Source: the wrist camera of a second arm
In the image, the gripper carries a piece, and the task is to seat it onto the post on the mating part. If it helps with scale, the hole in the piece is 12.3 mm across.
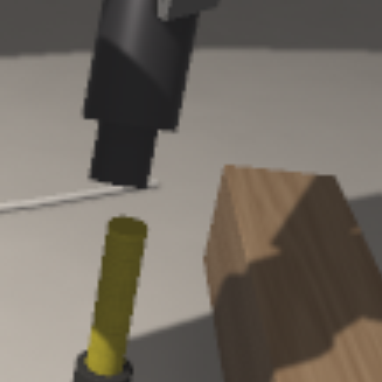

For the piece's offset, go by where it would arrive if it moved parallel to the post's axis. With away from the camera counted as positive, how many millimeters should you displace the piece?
13.8 mm
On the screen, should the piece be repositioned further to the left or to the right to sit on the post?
It should be repositioned further to the right.
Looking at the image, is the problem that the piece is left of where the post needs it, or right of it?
It's left of it.
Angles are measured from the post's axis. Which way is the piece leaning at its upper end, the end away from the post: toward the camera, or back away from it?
Back away from it
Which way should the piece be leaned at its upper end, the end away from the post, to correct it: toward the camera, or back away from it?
Toward the camera
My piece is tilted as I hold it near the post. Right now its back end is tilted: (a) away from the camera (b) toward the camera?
a
